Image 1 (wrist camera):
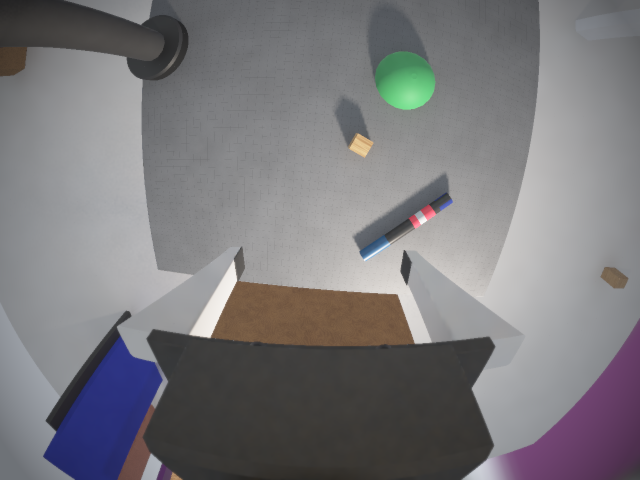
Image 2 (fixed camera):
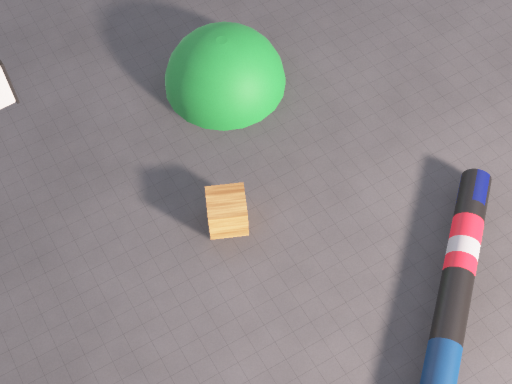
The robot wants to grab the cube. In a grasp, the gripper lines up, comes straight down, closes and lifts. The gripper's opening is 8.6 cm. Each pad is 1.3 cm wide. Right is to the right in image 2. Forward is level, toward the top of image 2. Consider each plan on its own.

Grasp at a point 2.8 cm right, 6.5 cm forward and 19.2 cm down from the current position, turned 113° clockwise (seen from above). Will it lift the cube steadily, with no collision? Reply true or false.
false

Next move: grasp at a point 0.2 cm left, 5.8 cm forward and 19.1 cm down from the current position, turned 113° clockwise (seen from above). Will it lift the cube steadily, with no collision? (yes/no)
yes

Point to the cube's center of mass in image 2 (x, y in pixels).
[227, 211]
